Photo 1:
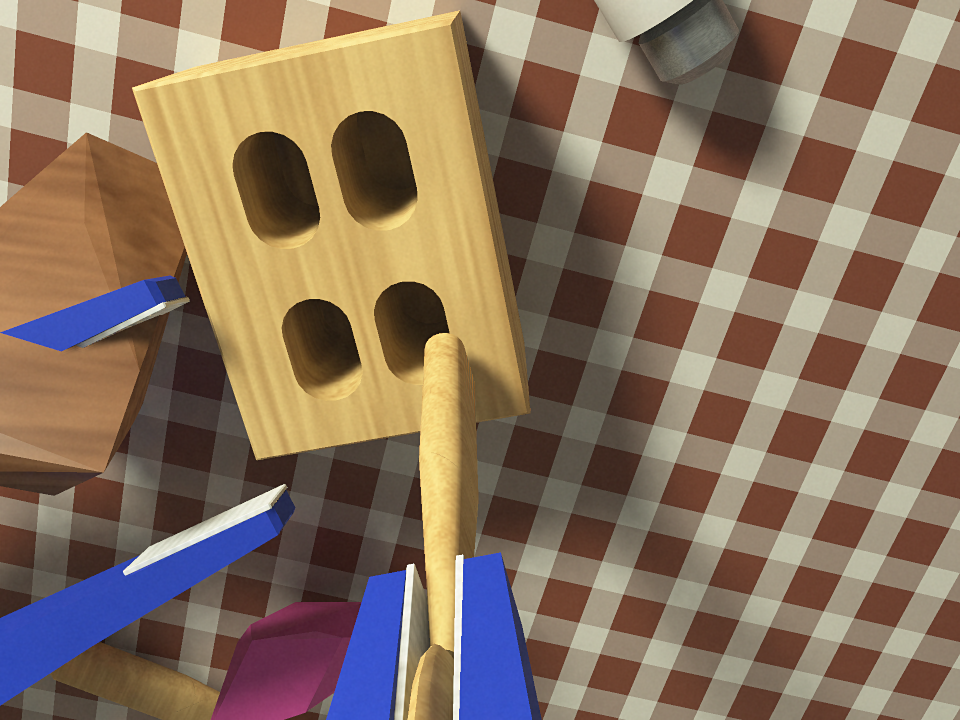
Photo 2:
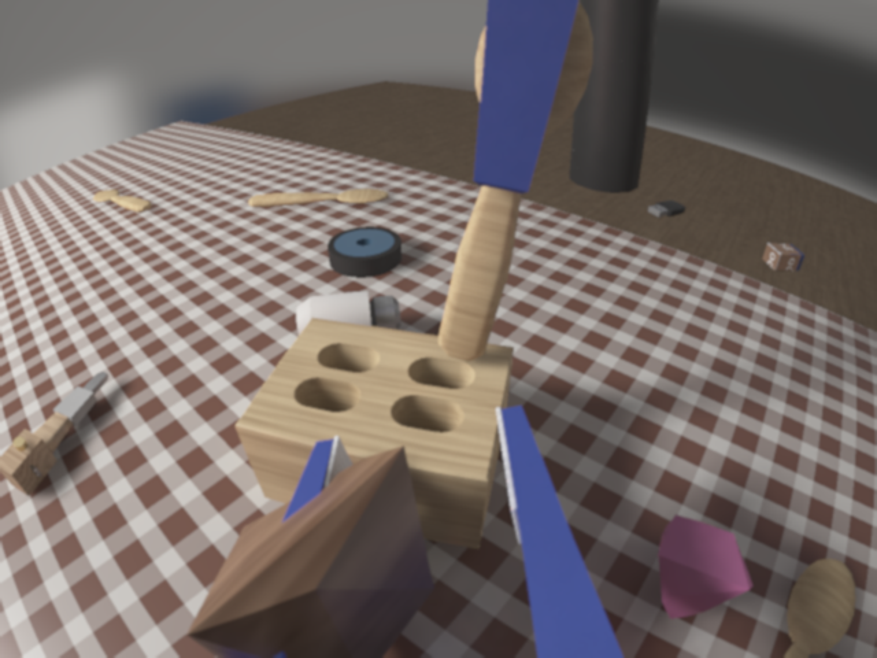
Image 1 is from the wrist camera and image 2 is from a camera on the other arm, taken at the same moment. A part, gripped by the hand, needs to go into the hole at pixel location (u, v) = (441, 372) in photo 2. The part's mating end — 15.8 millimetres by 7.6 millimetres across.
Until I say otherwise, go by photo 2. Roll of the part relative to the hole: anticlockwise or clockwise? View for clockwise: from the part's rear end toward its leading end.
anticlockwise

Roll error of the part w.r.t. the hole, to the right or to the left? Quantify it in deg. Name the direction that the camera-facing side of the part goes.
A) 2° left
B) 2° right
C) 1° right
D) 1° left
B

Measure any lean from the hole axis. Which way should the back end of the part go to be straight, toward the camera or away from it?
Away from the camera, by 2°.

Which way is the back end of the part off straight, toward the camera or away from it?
Toward the camera, by 2°.

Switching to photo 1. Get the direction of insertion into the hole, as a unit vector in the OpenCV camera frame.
[0.01, -0.40, 0.92]

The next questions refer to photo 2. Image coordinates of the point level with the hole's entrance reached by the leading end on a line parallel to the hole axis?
(458, 362)

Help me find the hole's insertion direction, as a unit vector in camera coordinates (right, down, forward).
[0.00, 0.82, 0.58]

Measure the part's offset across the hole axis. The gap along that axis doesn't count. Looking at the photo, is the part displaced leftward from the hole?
No

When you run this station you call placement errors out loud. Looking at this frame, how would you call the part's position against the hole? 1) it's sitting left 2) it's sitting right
2

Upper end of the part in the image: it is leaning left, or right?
right

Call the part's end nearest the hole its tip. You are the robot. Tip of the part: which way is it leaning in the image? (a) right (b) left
b

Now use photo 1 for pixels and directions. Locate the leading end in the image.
(450, 356)

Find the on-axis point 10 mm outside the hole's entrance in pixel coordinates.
(410, 353)

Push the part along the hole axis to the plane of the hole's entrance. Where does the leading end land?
(450, 349)

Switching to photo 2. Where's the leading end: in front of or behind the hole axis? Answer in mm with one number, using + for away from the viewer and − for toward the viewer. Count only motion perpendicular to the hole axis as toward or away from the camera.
5.4

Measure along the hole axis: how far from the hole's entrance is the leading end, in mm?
3.4 mm

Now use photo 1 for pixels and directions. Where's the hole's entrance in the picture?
(414, 334)

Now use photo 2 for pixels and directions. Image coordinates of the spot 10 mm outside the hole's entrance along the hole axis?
(441, 348)

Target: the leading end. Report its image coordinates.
(459, 354)

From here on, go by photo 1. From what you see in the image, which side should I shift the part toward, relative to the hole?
The left

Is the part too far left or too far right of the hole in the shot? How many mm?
Right, 7.7 mm
